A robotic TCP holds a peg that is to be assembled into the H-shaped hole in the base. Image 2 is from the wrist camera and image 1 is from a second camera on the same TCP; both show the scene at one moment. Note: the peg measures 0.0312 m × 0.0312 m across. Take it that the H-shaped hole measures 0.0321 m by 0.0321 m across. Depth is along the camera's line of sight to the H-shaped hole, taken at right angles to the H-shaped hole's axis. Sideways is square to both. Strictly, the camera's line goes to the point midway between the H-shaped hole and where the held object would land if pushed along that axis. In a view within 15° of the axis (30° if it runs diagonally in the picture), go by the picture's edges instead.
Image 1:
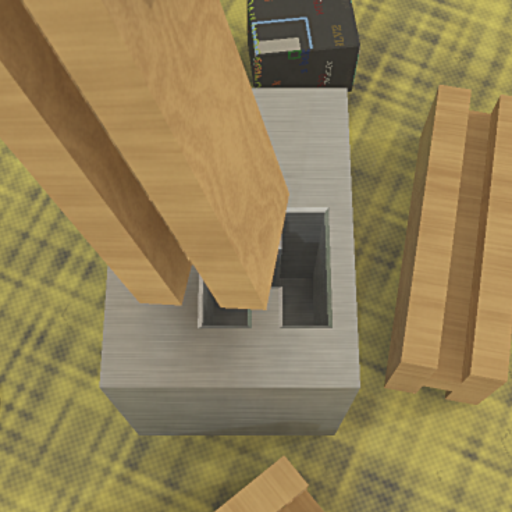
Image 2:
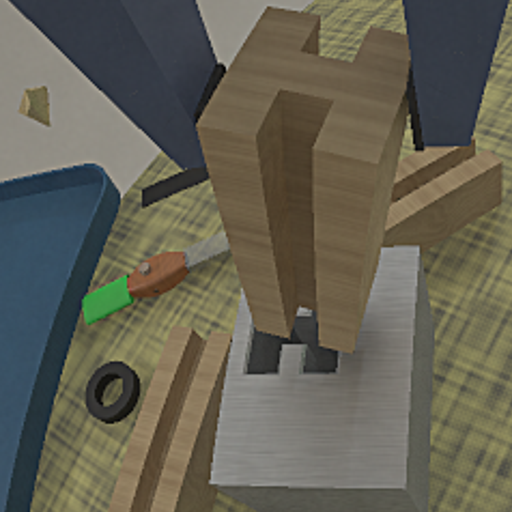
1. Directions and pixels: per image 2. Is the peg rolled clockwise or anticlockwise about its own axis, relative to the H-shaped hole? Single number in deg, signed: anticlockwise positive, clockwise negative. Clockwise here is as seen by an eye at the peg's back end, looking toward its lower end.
-9.9
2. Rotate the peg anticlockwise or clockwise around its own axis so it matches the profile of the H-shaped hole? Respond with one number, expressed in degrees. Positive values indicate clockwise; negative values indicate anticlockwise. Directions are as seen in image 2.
-9.9
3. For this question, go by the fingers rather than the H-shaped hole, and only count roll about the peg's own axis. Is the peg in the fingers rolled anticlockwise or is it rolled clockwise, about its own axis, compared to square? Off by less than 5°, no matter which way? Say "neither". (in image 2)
Clockwise
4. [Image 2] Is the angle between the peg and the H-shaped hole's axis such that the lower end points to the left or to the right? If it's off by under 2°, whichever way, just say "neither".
Left
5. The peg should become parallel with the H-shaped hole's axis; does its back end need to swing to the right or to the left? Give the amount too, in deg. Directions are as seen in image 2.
Left, 8.2°
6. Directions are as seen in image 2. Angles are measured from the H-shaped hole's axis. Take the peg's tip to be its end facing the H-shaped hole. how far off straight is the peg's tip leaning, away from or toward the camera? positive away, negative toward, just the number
+14.2°
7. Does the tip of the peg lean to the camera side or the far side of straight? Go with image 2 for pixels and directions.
It leans to the far side, by 14.2°.
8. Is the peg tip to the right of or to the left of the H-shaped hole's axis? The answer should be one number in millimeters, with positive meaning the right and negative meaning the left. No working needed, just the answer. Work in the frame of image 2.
11.4
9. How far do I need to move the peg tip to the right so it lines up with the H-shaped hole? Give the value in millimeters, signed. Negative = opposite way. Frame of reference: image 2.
-11.4
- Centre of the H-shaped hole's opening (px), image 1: (265,266)
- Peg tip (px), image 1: (215,248)
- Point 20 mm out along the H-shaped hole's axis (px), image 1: (265,231)
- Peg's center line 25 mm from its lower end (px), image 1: (178,184)
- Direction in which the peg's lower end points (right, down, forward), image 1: [0.25, 0.42, 0.87]
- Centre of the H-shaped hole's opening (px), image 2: (295,328)
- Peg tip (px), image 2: (318,296)
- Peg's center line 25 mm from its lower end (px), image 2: (316,261)
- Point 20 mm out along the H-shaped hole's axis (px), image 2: (277,298)
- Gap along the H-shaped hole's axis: 16.2 mm
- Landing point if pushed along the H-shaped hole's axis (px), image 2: (330,321)
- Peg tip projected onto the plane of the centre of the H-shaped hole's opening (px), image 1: (218,274)
